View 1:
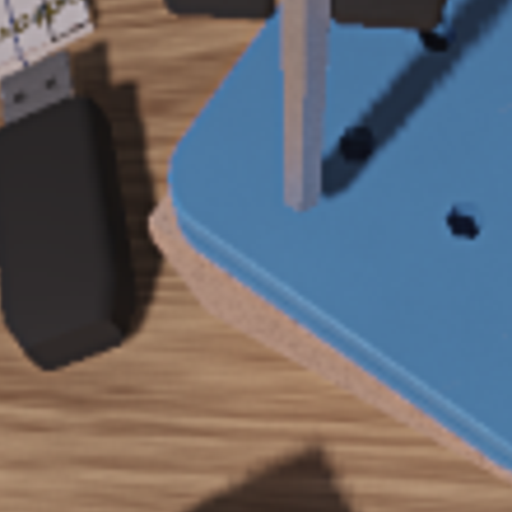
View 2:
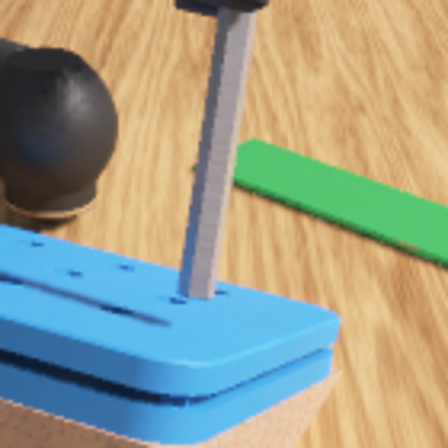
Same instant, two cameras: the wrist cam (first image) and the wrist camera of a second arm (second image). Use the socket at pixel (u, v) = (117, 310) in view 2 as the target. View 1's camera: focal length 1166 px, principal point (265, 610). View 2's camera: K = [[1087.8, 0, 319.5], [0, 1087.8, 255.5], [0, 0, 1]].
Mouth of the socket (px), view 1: (356, 144)
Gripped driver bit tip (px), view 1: (302, 194)
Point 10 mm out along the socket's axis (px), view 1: (363, 100)
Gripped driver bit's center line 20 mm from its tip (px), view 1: (304, 95)
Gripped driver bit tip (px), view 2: (195, 296)
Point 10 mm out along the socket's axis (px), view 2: (133, 229)
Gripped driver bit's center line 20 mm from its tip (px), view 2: (221, 125)
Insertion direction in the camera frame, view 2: [-0.20, 0.97, 0.11]
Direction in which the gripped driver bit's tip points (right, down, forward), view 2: [-0.16, 0.98, 0.13]
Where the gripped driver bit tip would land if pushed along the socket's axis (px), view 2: (188, 331)
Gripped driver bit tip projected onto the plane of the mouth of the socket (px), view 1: (301, 210)
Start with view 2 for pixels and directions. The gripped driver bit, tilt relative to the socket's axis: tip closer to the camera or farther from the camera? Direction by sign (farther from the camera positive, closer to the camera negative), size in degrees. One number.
+1
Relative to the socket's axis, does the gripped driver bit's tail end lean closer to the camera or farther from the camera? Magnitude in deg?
1 degree closer
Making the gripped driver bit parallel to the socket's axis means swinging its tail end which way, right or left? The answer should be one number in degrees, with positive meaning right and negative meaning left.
+3
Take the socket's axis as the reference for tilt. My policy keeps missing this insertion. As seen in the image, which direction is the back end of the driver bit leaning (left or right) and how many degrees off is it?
Left, 3 degrees
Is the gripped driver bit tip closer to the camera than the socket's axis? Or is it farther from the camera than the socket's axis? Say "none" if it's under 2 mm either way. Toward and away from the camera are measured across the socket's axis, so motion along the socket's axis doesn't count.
Closer
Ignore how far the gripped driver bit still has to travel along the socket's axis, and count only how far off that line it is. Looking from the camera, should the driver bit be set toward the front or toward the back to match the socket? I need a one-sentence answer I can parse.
It should be set toward the back.
